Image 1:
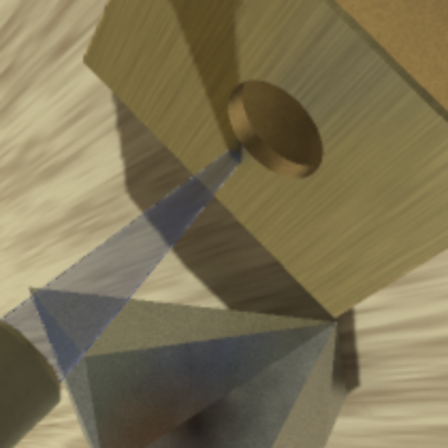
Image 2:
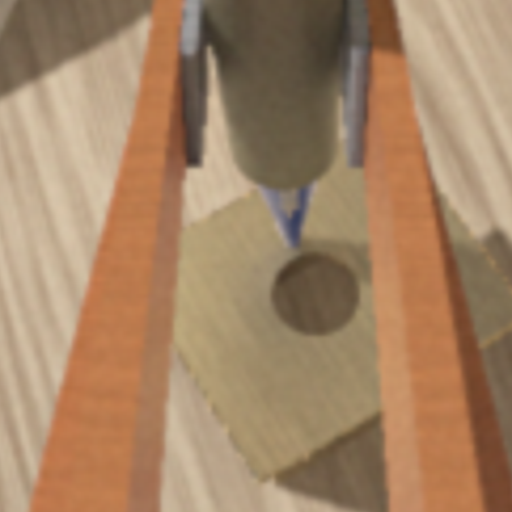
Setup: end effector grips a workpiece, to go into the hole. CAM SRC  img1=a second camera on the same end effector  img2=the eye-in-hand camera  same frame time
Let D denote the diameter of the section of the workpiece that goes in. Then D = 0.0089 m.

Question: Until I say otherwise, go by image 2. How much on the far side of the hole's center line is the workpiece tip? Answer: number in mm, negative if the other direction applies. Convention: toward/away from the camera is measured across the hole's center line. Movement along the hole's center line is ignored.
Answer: 7
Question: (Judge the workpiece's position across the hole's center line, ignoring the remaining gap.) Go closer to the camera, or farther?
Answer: Closer.
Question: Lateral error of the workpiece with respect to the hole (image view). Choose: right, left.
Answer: Left
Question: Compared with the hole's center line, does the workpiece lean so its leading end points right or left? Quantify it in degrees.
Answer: right, 2°
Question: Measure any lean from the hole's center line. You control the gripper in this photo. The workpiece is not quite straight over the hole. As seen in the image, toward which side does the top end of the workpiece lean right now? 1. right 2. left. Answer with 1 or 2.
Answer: 2
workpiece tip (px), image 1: [234, 156]
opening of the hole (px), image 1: [274, 130]
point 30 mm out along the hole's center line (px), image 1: [44, 337]
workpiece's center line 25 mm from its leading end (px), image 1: [58, 323]
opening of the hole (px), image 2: [315, 294]
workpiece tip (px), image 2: [292, 241]
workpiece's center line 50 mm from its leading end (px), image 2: [276, 48]
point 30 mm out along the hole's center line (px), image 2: [324, 209]
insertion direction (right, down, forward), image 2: [0.00, 0.52, 0.86]
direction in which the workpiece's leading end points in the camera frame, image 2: [0.04, 0.53, 0.85]
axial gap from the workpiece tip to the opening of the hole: 0 mm
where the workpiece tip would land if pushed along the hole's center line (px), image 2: [292, 241]
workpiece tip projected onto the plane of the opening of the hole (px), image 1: [235, 155]
